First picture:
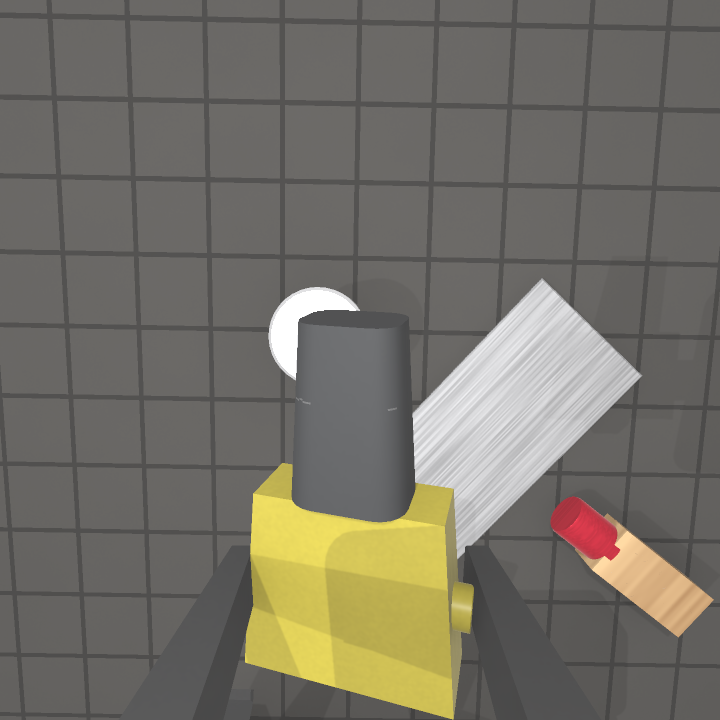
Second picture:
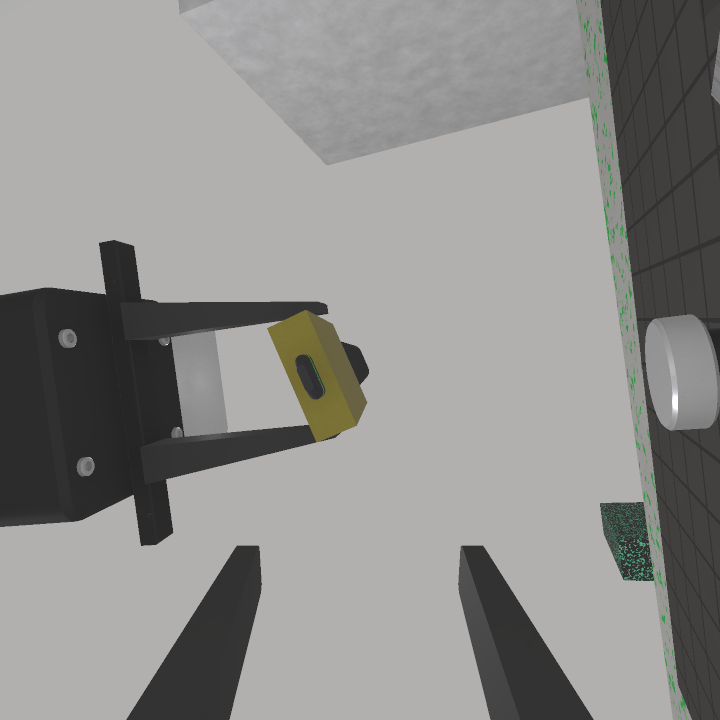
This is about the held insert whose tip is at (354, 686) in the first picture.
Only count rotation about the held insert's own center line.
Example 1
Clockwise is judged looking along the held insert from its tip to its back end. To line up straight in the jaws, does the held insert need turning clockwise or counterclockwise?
clockwise
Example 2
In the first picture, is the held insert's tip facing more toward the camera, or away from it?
away
